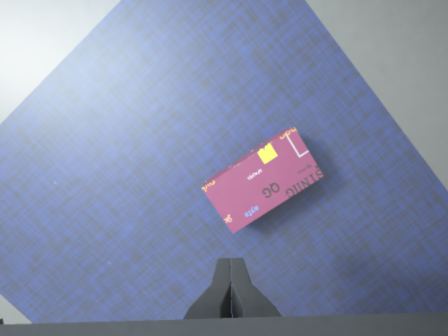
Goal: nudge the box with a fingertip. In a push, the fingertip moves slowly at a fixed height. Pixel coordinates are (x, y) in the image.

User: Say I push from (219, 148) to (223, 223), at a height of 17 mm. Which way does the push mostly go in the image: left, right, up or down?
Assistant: down

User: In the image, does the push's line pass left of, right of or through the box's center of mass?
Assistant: Left of it

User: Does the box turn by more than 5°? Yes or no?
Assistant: Yes
